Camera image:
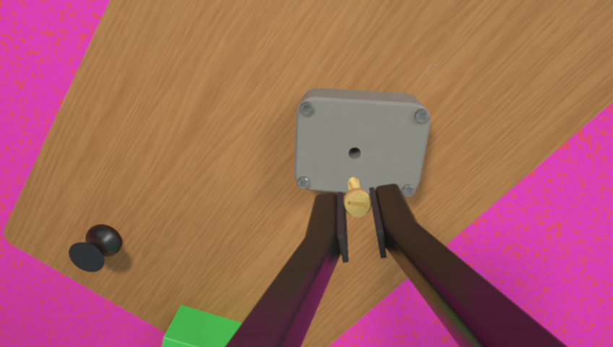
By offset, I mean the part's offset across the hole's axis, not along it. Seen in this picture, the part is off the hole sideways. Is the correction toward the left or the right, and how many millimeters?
Toward the right, 2.0 mm
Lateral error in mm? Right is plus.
-2.0 mm
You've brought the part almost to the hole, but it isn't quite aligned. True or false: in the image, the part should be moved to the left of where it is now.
False
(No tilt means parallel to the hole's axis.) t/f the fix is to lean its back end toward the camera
false
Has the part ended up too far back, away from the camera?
Yes
